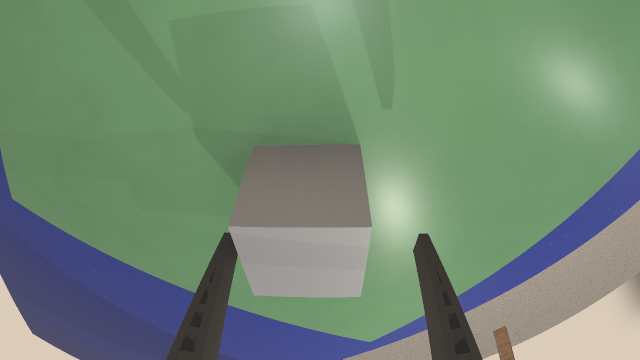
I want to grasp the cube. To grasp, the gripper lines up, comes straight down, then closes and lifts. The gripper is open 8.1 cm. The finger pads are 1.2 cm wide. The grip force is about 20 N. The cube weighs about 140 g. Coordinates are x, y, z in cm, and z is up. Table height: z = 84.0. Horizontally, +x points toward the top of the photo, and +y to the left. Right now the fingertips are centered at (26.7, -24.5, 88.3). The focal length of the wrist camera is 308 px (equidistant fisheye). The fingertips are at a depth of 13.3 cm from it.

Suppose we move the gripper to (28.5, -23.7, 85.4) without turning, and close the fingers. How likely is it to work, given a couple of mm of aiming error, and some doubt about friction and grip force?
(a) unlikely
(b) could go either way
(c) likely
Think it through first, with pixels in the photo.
Open fingertips: (227, 170) and (396, 170)
Their height above the table: 1.4 cm
Way in: clear.
The fingers overlap it by 3.9 cm from their tips.
Width at the pads: 5.3 cm
Once gripped, the pads press on it head-on.
Weight: about 140 g
Center of mass: (306, 222), 2.5 cm horizontally from the middle of where it's gripped
The pads can hold that.
Answer: c

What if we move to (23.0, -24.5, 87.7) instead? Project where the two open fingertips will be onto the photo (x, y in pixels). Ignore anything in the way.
(251, 273) and (398, 274)

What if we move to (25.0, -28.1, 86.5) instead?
(317, 235) and (463, 232)

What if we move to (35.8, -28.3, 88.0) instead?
(320, 22) and (560, 52)

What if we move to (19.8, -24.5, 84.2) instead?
(267, 256) and (382, 257)

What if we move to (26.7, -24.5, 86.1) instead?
(245, 206) and (407, 207)
